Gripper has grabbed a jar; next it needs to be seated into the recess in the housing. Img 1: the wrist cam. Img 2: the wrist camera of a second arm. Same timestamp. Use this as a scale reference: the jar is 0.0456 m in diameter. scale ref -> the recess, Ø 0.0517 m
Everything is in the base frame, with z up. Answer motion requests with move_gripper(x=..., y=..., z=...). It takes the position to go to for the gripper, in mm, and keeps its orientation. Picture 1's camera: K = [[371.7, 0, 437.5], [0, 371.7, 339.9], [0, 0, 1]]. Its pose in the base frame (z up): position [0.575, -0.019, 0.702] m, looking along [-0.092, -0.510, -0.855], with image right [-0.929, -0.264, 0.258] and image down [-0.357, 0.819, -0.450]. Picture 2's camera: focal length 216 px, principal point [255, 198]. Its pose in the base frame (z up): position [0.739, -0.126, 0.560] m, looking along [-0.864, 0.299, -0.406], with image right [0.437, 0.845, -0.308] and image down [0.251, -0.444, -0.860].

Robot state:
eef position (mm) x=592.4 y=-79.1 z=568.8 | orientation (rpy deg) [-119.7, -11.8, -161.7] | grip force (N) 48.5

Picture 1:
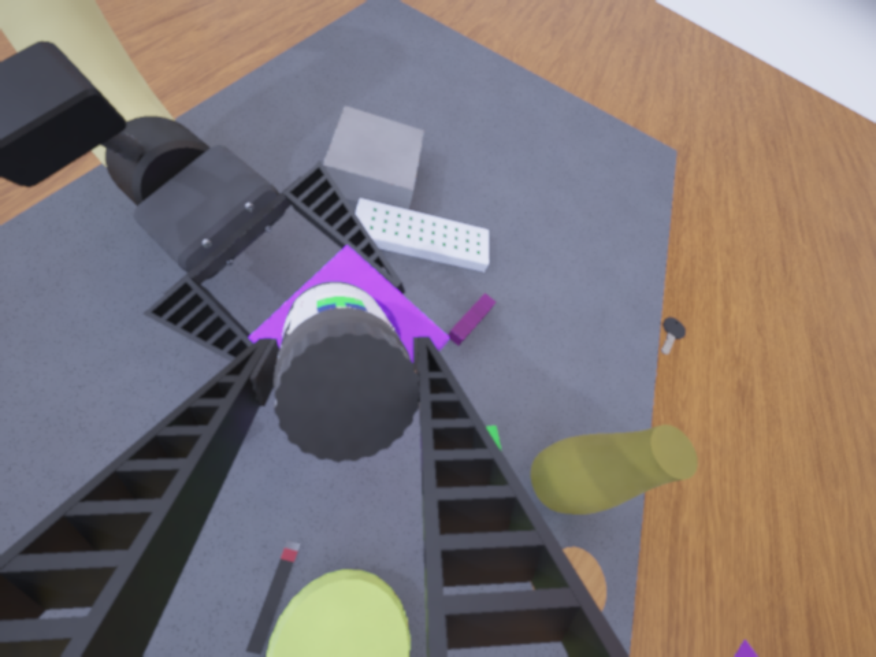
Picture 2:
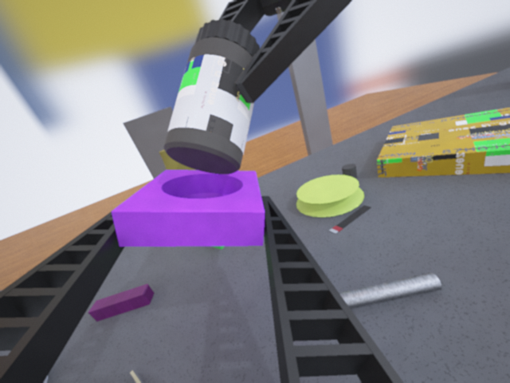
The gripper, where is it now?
x=592.4 y=-79.1 z=568.8
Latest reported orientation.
[-119.7, -11.8, -161.7]
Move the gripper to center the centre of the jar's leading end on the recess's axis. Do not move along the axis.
move_gripper(x=585.7, y=-77.5, z=569.0)
